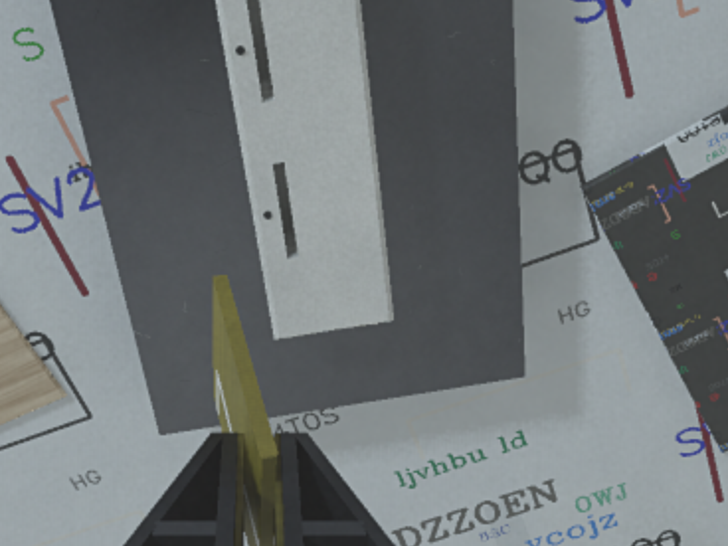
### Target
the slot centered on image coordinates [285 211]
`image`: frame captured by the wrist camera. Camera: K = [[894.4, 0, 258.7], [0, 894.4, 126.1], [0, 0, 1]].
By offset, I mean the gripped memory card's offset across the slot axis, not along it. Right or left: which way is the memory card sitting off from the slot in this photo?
left

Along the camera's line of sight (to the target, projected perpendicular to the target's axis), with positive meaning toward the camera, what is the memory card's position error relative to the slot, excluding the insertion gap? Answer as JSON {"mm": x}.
{"mm": 16}

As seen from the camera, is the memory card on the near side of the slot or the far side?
near

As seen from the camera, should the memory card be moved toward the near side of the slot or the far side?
far

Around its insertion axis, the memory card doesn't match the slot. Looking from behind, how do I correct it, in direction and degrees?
Counter-clockwise by 9°

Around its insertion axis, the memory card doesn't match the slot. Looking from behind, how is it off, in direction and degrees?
Clockwise by 9°

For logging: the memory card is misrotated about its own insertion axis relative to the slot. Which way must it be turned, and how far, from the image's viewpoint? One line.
counterclockwise 9 degrees

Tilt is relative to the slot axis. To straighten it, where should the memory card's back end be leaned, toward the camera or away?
It should be leaned toward the camera.

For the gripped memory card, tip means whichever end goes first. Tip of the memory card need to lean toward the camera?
No

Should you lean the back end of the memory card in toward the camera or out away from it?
toward

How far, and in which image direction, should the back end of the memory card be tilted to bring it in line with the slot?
8° to the left

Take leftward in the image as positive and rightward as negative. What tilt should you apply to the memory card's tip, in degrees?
-8°
